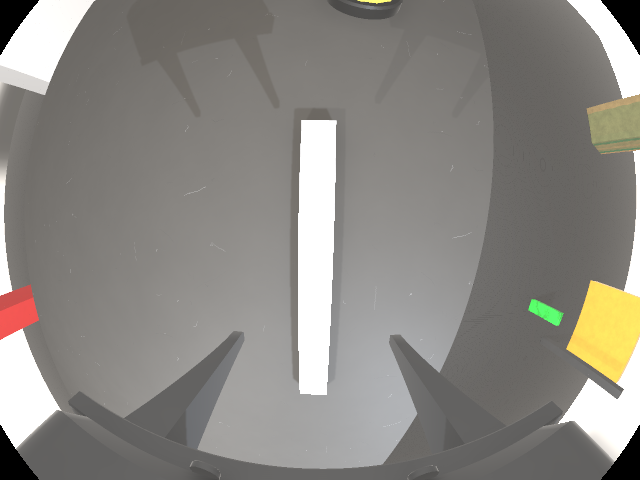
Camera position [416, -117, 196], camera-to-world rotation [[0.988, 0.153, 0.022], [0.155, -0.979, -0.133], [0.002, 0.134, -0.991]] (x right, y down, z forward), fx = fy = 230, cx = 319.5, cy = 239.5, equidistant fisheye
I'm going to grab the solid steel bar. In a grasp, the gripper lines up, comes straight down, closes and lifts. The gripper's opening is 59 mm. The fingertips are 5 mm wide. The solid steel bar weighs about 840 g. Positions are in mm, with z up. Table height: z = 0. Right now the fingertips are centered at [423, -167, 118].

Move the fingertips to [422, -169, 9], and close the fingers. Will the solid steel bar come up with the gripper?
Yes
